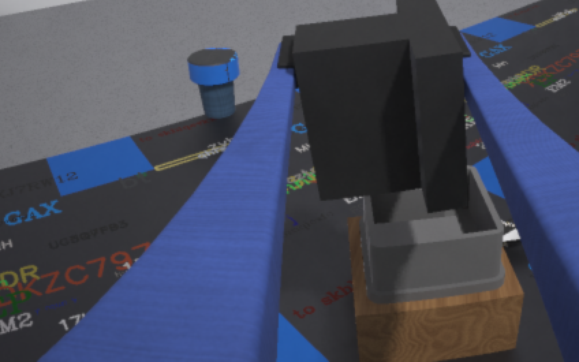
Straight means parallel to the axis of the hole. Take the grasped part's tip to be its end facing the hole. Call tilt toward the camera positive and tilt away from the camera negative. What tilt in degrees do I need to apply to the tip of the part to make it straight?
+6°
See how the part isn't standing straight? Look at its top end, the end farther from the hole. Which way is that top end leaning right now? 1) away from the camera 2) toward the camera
2
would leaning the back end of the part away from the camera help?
yes
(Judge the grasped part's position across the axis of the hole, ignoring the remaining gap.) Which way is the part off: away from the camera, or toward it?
toward
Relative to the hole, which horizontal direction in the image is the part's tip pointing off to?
Right
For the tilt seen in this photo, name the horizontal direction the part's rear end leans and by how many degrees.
Left, 3°
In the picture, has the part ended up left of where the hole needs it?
Yes
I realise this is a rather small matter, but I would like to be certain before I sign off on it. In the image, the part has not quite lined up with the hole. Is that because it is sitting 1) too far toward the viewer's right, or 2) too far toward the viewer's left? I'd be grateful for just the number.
2
